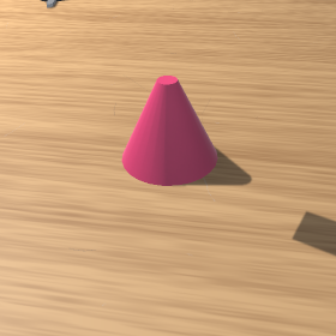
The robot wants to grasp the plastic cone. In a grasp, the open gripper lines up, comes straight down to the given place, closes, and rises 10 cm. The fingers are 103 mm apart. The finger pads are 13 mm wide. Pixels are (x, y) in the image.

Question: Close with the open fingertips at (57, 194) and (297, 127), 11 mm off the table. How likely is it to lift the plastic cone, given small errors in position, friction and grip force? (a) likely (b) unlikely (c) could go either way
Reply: b
